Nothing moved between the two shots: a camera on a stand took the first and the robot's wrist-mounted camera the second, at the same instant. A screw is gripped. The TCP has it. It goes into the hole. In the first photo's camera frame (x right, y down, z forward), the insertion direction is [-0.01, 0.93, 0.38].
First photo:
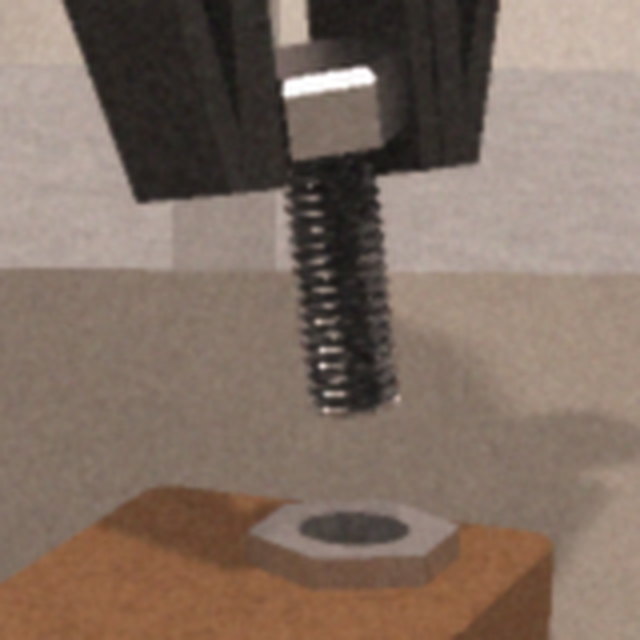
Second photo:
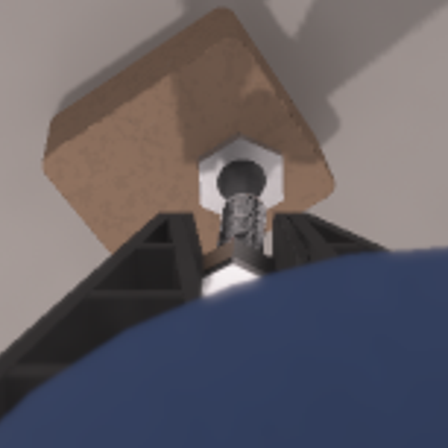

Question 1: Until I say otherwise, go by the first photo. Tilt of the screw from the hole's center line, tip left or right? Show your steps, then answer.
Tip at (354, 401)
20 mm back along its center line: (328, 168)
If it were straight, that would be at (361, 161)
The difference has a component of 32.6 px left
At about 12.39 px/mm, that's 32.6 / 12.39 = 2.6 mm
Its tail end leans asin(2.6 / 20) = 7° that way, so its tip points right
Answer: right
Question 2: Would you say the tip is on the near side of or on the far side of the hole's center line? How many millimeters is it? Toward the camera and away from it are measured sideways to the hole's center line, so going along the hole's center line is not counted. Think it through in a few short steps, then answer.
The first photo: tip at (354, 401), hole at (353, 528)
The second photo: tip at (244, 211), hole at (241, 181)
Let g be the gap along the axis, d the offset away from the first photo's camera, and s the offset to the right in the first photo
s ≈ -0.2 mm
In the first photo it looks 10.5 mm out along the axis: 0.96 g + 0.29 d = 10.5
In the second photo it looks -0.7 mm across the axis (right is positive): 0.76 d + 0.65 s = -0.7
Solving: g = 11.2 mm, d = -0.7 mm
Answer: near side, 0.7 mm
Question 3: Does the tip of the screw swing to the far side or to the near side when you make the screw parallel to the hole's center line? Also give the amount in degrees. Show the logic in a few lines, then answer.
If it were straight, the screw would be seen about 75° from end-on
It's seen about 70° from end-on
Its tail end leans 75 - 70 = 5° to the near side, so its tip points to the far side
Answer: near side, 5 degrees
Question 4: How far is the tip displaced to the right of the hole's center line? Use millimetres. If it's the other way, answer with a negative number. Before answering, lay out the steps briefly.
Tip at (354, 401), hole at (353, 528)
Gap along the axis ≈ 11.2 mm
Pushed straight in, it lands at (351, 531)
Its miss has a component of 2.2 px left
Scale that way ≈ 11.87 px/mm
Offset = 2.2 / 11.87 = 0.2 mm
Answer: -0.2
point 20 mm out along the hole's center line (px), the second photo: (253, 233)
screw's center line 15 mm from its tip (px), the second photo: (239, 253)
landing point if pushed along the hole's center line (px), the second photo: (238, 184)
